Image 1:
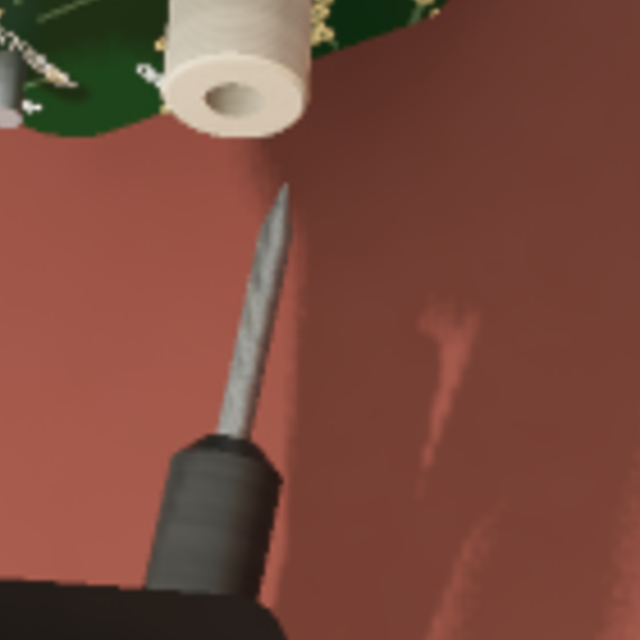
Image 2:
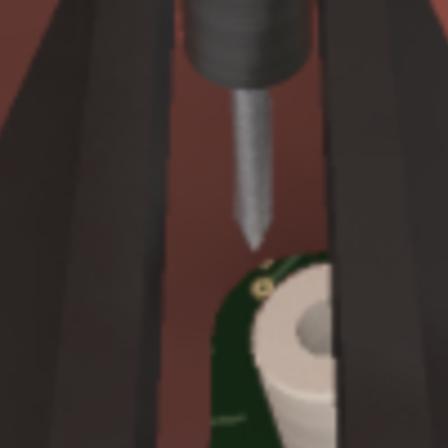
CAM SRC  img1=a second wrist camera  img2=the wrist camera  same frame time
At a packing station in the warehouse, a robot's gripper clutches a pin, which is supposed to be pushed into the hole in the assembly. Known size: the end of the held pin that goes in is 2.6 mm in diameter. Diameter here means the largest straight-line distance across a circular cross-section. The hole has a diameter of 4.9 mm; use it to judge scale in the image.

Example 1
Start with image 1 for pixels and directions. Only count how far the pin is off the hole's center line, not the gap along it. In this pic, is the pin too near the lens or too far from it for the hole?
Too near
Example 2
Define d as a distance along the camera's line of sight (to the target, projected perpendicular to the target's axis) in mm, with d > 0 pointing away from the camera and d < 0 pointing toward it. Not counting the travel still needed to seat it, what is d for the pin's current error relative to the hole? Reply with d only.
-0.8
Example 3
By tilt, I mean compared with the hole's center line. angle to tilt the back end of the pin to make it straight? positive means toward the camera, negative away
+6°
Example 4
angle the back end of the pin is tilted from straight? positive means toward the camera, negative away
-6°
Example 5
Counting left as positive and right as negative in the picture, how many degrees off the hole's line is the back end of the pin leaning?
7°
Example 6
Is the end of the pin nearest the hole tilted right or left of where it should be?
right
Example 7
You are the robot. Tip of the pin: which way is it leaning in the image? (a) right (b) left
a
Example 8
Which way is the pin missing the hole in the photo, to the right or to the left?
It's missing it to the right.
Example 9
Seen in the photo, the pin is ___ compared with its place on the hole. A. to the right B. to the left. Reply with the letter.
A
